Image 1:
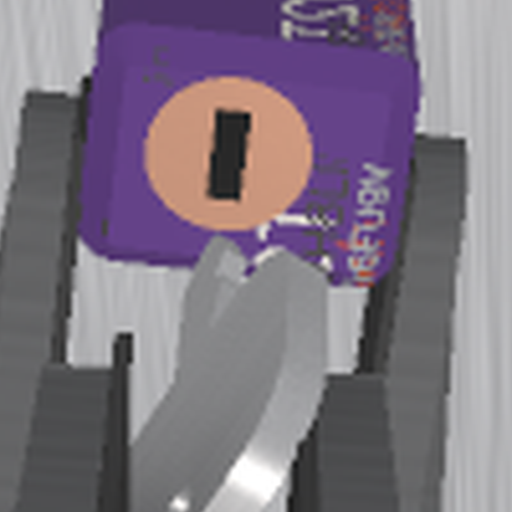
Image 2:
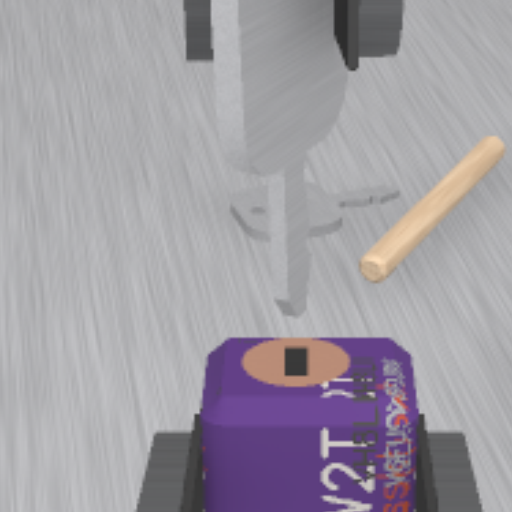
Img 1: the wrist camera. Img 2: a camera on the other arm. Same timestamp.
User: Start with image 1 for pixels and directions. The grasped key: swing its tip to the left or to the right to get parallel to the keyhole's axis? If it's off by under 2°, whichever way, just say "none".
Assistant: none
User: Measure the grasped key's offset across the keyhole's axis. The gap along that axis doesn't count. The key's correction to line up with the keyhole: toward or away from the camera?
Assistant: Toward
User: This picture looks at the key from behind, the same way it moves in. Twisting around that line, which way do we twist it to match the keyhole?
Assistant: Counterclockwise.
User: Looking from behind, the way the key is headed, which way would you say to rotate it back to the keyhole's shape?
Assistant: Counterclockwise.
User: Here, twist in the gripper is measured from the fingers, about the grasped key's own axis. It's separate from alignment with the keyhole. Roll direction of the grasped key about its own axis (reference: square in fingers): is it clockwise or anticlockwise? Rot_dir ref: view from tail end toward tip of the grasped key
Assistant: Clockwise
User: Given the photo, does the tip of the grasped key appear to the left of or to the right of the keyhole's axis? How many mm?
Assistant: 0 mm
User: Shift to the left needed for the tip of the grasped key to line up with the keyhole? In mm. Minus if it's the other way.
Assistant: 0
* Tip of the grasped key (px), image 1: (219, 249)
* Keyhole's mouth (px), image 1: (228, 155)
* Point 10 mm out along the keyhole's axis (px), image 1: (227, 211)
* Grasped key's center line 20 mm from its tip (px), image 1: (208, 378)
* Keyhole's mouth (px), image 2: (296, 361)
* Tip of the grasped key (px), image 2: (294, 312)
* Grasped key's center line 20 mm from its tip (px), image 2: (288, 139)
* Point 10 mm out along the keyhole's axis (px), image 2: (295, 283)
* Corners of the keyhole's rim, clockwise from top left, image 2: (285, 347), (307, 347), (307, 376), (284, 376)
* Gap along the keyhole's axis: 8 mm
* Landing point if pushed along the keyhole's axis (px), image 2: (294, 377)
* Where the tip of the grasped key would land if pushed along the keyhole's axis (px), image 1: (221, 202)
